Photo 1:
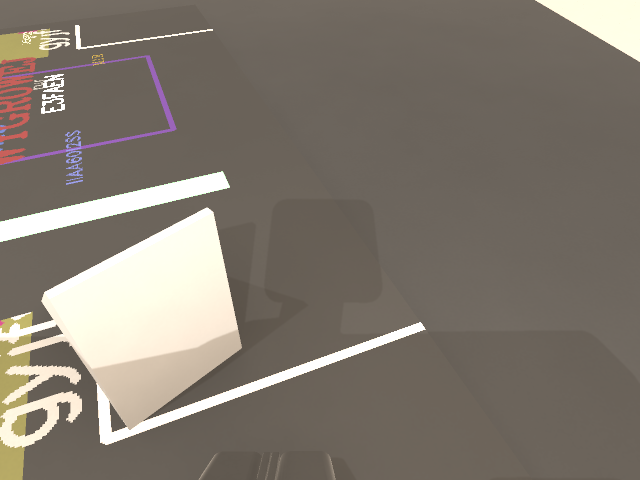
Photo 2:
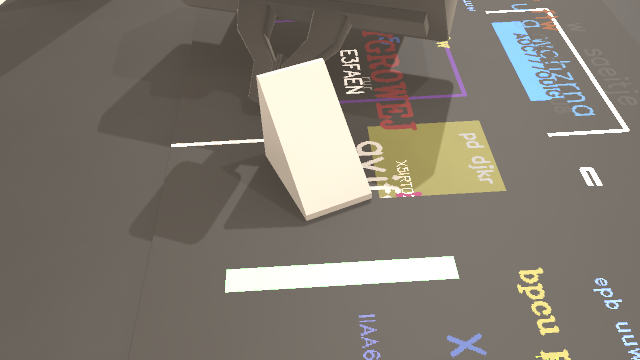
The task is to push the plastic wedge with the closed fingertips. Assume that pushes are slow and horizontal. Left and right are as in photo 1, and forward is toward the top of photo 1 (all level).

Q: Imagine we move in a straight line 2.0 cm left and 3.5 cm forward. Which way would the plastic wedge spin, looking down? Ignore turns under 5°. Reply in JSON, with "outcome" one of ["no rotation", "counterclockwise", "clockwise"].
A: {"outcome": "counterclockwise"}

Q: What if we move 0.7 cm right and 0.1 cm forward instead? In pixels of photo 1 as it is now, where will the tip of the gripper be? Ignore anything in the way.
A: (307, 470)
